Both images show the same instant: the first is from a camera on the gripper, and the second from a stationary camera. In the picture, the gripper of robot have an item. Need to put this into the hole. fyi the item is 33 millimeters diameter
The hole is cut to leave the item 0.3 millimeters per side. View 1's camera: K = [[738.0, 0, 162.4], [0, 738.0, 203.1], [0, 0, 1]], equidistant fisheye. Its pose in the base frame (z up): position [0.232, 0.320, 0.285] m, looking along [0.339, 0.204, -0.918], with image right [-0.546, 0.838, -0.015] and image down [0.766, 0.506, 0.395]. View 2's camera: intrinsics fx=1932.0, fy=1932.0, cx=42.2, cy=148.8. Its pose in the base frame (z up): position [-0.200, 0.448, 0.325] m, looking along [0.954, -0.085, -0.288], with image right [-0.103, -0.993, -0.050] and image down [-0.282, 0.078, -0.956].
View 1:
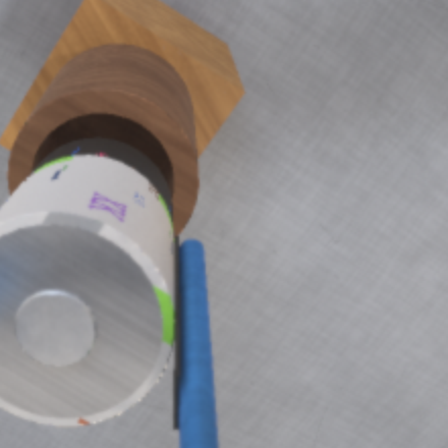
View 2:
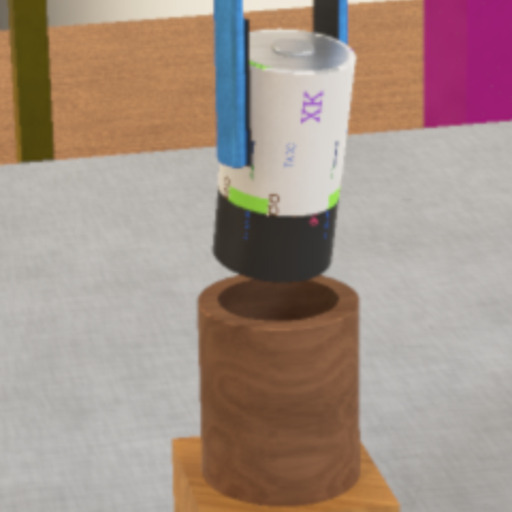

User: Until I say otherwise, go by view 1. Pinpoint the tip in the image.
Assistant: [97, 212]

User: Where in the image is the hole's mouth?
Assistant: [102, 182]

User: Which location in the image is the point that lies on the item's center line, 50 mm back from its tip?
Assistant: [66, 297]

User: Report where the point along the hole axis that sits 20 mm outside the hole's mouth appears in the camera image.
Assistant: [93, 218]

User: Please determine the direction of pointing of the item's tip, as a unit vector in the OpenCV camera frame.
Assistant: [0.01, -0.25, 0.97]

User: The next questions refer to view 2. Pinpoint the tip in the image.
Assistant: [271, 255]

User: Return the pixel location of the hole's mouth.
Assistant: [278, 298]

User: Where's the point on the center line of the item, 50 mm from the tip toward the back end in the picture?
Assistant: [288, 88]

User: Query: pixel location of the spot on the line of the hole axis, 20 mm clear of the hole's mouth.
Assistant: [276, 230]

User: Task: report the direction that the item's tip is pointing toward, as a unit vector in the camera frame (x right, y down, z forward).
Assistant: [-0.04, 0.91, 0.40]

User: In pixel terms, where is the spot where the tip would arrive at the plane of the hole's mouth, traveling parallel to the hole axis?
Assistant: [272, 296]

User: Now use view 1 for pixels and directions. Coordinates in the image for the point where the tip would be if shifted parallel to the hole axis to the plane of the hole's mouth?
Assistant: [102, 191]

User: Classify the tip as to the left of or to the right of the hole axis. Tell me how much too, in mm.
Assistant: Right, 0.6 mm

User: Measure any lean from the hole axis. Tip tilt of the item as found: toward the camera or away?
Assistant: As found, the tip is tilted 9° away from the camera.

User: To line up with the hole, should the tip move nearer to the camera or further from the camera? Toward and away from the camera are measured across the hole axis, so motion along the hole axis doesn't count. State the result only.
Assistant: Nearer

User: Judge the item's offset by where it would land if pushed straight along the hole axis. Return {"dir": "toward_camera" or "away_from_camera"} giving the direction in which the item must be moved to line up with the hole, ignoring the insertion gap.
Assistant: {"dir": "toward_camera"}
